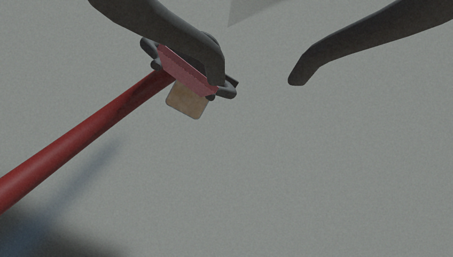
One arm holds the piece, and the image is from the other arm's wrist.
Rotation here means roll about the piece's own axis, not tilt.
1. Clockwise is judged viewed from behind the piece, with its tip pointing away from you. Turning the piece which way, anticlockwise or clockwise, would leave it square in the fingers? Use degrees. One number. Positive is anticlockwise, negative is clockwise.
-8
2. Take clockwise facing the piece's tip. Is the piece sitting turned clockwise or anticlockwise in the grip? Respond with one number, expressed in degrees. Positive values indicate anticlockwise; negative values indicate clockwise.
-8
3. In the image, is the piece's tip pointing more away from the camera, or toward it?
Toward
